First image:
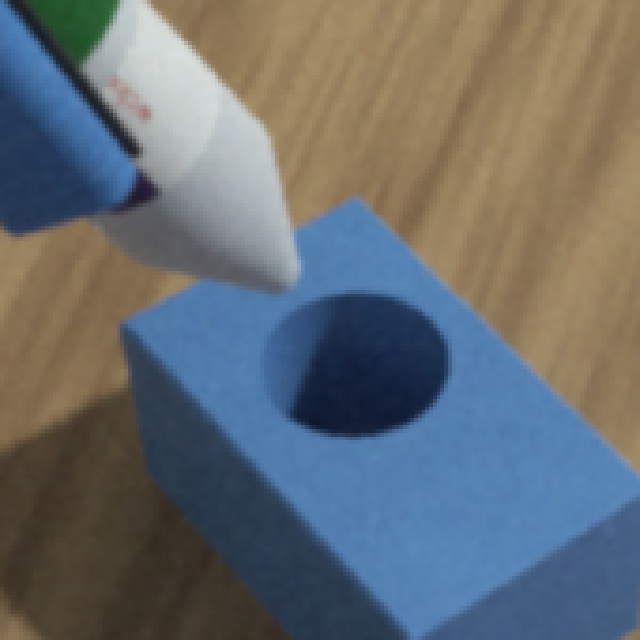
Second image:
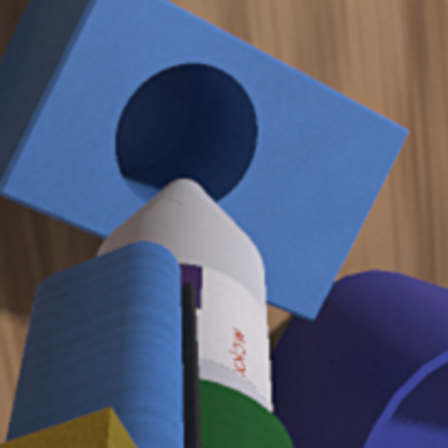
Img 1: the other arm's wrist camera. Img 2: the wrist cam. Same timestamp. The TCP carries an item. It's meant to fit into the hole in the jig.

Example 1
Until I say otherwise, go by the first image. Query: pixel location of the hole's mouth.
(355, 363)

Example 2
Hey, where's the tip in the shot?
(280, 275)

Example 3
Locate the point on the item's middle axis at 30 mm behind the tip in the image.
(153, 150)

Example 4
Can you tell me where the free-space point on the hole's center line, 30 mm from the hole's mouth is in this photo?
(345, 217)

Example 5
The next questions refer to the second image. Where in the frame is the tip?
(183, 195)

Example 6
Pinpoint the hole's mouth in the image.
(188, 139)

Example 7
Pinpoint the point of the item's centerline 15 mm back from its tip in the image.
(180, 251)

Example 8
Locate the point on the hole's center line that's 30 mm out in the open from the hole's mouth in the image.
(262, 184)

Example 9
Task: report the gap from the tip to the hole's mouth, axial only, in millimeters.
18.8 mm

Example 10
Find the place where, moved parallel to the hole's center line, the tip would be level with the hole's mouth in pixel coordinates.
(143, 165)

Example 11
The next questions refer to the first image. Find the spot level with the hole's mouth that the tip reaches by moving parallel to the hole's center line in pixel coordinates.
(290, 364)

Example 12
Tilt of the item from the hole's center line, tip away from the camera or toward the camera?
away

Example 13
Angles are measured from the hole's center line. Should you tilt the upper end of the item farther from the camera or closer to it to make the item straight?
farther

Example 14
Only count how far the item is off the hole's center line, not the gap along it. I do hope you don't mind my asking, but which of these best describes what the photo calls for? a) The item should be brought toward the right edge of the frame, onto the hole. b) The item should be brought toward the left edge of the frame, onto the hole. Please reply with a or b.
a

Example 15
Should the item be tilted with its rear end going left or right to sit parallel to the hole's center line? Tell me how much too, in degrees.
right, 28 degrees

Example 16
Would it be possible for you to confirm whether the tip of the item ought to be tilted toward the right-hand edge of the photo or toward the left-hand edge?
It ought to be tilted toward the left-hand edge.
